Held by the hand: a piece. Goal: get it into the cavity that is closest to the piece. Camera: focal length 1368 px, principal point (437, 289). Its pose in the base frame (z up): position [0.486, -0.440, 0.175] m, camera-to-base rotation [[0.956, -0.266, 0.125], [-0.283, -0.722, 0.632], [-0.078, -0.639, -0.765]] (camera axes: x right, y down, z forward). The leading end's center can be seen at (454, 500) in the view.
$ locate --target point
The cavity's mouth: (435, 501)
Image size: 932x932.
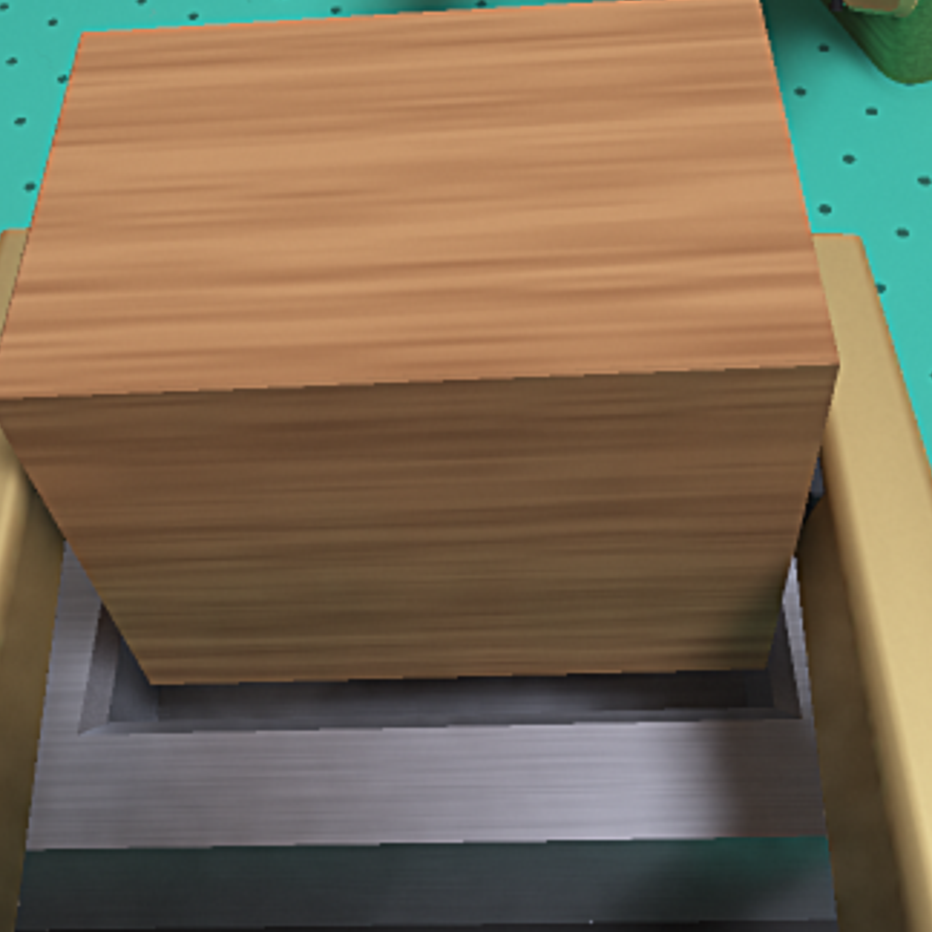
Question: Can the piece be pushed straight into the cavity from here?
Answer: Yes. It's lined up and straight, so push it straight in.
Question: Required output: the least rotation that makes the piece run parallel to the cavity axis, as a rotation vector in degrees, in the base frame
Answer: [0, 0, 0]
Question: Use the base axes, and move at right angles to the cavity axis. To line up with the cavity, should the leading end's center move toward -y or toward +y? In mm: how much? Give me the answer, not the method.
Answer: 1.6 mm +y
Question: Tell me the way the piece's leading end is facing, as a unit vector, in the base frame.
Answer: [0.00, 0.01, -1.00]
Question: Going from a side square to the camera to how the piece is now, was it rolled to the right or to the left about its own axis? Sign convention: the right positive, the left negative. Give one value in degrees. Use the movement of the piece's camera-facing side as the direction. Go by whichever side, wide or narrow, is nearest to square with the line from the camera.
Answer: -7
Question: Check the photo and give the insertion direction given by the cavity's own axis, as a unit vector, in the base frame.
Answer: [0.00, 0.00, -1.00]
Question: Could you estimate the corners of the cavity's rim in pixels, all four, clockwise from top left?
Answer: (164, 345), (717, 322), (777, 698), (101, 714)
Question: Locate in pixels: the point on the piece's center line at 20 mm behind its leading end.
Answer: (438, 387)
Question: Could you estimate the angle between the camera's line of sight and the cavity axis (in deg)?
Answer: 31
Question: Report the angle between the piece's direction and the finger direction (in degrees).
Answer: 99
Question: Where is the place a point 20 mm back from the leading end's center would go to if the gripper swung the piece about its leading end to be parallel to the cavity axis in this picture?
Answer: (439, 385)
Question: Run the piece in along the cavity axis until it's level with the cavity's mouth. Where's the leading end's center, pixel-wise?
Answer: (455, 510)
